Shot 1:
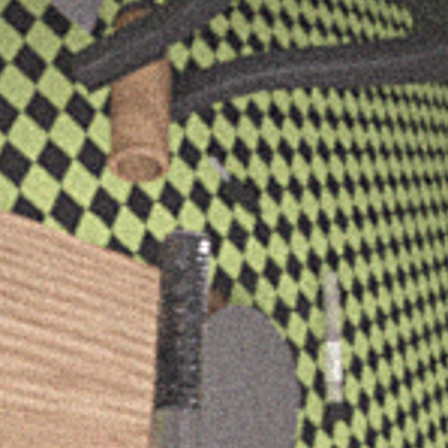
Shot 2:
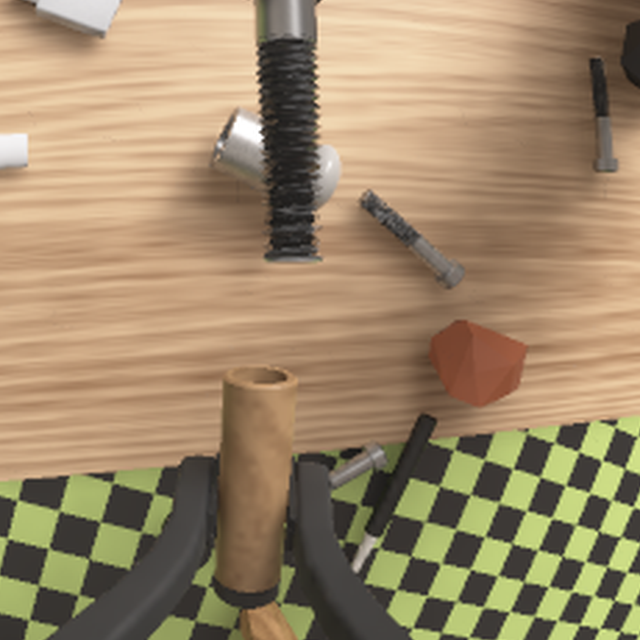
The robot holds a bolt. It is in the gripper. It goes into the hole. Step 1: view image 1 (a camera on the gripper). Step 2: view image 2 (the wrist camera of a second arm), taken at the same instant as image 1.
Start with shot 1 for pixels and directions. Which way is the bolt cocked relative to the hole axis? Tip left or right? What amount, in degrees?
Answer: 3.0° right
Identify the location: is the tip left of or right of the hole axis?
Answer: Right
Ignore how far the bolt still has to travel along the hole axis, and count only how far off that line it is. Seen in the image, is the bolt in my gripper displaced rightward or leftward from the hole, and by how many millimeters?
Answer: Rightward, 8 mm
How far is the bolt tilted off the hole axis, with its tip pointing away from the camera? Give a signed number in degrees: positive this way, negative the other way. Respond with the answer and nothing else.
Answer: -6.0
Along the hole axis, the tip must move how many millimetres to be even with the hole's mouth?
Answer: 19 mm
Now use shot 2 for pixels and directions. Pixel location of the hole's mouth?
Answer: [260, 375]
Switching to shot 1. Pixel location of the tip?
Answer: [186, 238]
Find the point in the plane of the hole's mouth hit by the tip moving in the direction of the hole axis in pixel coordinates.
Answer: [185, 142]
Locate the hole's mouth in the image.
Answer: [139, 168]
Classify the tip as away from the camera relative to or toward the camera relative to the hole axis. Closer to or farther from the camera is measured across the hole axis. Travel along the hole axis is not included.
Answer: Toward
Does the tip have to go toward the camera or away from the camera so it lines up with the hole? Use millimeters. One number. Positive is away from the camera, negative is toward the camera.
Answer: 8
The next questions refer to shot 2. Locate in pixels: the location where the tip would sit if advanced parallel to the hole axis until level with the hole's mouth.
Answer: [283, 401]
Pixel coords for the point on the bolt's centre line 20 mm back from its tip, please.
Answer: [288, 103]
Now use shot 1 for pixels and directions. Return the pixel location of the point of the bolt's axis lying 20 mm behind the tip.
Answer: [179, 362]
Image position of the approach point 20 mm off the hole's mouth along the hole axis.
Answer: [136, 269]
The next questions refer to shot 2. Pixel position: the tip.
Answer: [292, 261]
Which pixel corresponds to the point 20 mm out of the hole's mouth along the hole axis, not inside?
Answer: [267, 238]
